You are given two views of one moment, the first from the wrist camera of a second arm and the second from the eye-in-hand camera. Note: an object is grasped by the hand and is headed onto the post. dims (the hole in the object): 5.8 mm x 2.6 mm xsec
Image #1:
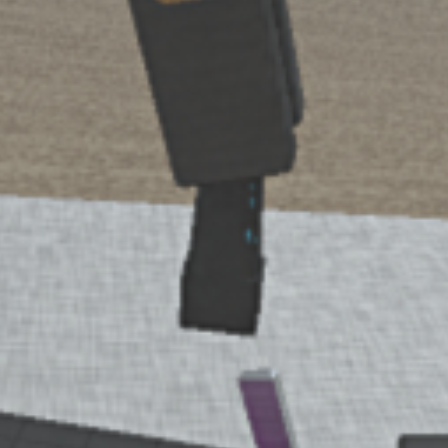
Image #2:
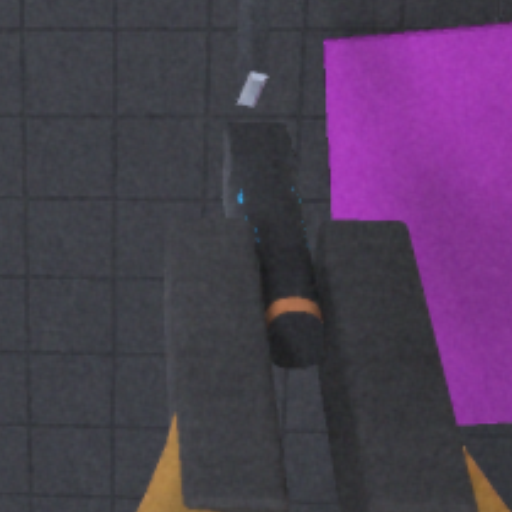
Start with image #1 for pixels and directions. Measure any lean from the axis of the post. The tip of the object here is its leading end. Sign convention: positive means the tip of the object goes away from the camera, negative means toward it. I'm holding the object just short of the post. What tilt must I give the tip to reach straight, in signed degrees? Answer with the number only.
-10

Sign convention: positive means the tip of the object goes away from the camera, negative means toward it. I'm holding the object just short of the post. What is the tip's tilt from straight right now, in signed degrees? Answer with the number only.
10

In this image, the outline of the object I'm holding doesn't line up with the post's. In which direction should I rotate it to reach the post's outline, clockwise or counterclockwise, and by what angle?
Clockwise, 14°.

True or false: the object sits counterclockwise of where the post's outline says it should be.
True.

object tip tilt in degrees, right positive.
-17

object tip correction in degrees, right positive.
17

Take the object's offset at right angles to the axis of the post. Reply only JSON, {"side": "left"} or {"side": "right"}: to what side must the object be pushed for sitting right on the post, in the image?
{"side": "right"}

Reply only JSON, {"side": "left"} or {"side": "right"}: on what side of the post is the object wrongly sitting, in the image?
{"side": "left"}

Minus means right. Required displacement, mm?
-2.9 mm
